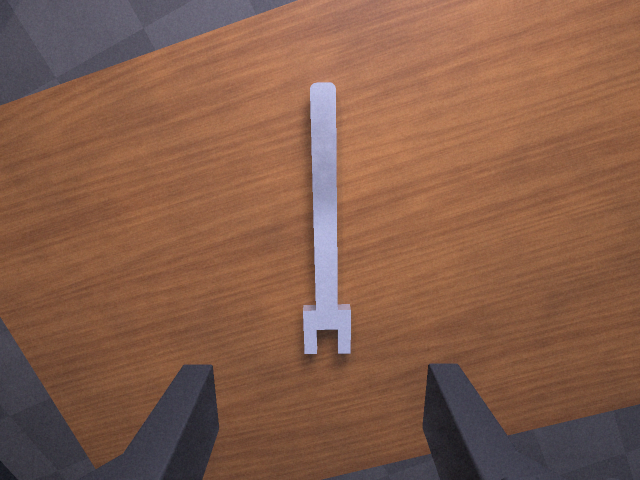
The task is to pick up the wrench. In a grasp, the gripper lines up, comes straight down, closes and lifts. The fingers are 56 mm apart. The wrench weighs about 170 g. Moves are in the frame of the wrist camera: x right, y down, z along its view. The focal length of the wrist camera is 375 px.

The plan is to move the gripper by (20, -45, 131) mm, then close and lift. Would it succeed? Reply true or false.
true
